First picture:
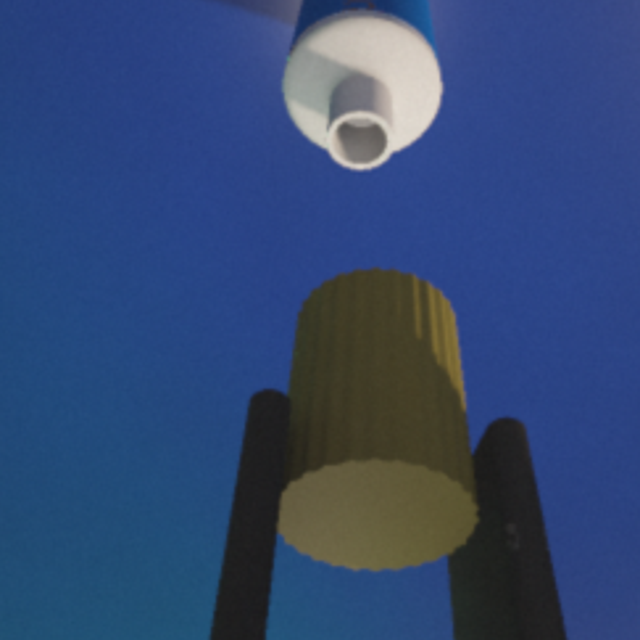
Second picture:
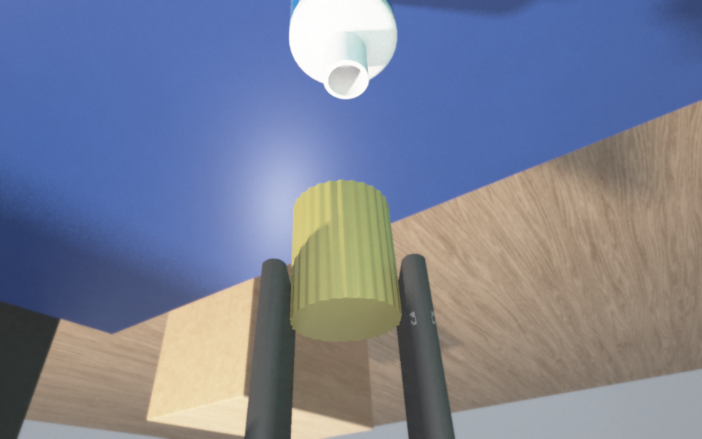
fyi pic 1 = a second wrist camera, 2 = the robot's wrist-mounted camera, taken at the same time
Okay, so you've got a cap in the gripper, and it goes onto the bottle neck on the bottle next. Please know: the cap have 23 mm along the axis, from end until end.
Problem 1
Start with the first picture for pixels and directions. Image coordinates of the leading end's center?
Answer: [376, 326]

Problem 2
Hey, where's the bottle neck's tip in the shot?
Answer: [359, 141]

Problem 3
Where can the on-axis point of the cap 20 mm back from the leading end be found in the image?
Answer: [375, 488]

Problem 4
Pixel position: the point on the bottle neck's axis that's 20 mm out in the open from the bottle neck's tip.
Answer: [356, 217]

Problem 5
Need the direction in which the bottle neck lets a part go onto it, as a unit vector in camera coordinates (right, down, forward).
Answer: [0.01, -0.57, 0.82]

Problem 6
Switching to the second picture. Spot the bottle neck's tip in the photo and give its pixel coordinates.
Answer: [346, 80]

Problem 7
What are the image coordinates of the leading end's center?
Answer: [341, 211]

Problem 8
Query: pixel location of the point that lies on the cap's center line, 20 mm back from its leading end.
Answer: [345, 305]

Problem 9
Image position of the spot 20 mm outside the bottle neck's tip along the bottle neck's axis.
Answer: [350, 136]

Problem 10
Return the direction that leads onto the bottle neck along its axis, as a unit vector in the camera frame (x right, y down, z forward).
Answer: [-0.05, -0.81, 0.58]

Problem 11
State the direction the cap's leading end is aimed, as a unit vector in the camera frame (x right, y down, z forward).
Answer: [-0.05, -0.81, 0.58]

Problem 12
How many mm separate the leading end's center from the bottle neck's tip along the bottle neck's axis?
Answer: 40.2 mm

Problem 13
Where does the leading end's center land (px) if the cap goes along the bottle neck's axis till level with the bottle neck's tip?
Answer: [335, 82]

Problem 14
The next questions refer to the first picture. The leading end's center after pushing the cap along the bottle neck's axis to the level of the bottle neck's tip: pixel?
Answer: [377, 141]

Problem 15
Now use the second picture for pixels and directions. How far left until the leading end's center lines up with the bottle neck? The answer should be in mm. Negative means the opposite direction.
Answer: -2.8

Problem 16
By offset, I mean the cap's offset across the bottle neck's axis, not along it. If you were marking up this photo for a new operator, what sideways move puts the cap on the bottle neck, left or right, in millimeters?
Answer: Right, 2.8 mm

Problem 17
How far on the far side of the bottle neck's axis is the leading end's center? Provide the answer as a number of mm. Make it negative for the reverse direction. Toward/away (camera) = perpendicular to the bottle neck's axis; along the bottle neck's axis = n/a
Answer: 0.4

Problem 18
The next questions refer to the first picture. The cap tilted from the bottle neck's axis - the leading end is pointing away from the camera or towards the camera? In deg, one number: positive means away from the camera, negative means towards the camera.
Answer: 0
